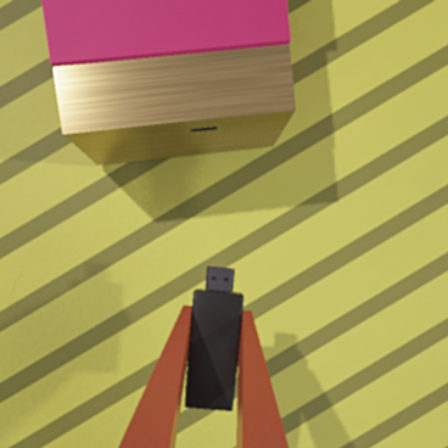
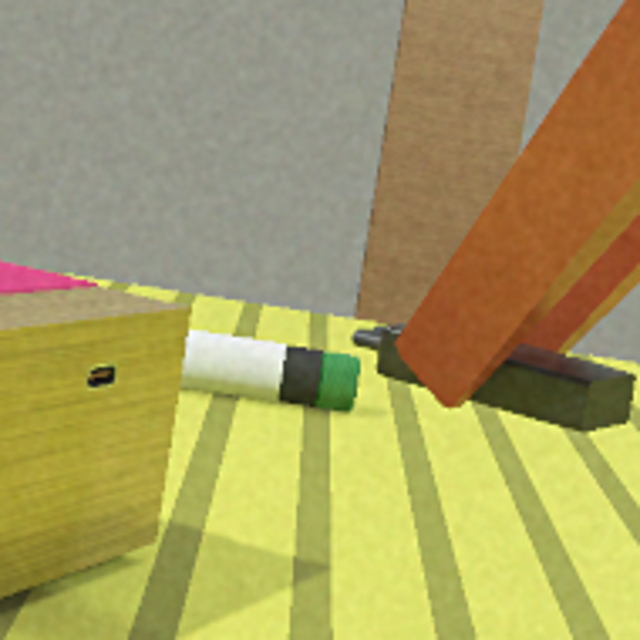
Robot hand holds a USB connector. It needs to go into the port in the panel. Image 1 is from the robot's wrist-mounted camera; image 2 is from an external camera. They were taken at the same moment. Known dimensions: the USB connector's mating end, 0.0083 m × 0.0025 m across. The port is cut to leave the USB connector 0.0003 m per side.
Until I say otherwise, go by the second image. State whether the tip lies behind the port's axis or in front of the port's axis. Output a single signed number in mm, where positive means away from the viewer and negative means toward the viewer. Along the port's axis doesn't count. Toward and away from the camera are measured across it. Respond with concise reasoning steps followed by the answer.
The second image: tip at [366, 335], port at [102, 376]
The first image: tip at [221, 267], port at [203, 129]
Let g be the gap along the axis, d the offset away from the second image's camera, and s the offset downward in the second image
s ≈ -15.3 mm
In the second image it looks 36.7 mm out along the axis: 0.88 g + 0.48 d + 0.01 s = 36.7
In the first image it looks 0.2 mm across the axis (right is positive): 0.98 d - 0.22 s = 0.2
Solving: g = 43.6 mm, d = -3.2 mm
Final answer: -3.2

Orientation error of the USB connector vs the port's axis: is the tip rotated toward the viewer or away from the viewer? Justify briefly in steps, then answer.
If it were straight, the USB connector would be seen about 69° from end-on
It's seen about 57° from end-on
Its tail end leans 69 - 57 = 12° toward the viewer, so its tip points away from the viewer
Final answer: away

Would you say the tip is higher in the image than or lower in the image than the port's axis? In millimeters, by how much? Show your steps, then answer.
Tip at [366, 335], port at [102, 376]
Gap along the axis ≈ 44.0 mm
Pushed straight in, it lands at [115, 280]
Its miss has a component of 95.9 px toward the top of the picture
Scale that way ≈ 6.27 px/mm
Offset = 95.9 / 6.27 = 15.3 mm
Final answer: 15.3 mm higher

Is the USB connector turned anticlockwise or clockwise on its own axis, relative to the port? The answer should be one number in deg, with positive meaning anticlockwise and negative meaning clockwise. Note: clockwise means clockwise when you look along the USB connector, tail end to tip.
+2
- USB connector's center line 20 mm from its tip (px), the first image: [215, 334]
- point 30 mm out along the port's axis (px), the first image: [215, 223]
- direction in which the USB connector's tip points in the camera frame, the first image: [0.09, -0.99, -0.08]
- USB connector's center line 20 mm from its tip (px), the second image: [478, 366]
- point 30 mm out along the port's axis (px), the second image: [268, 416]
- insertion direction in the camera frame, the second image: [-0.90, -0.17, 0.39]
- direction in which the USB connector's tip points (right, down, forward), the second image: [-0.80, -0.18, 0.57]
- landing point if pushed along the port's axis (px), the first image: [202, 112]
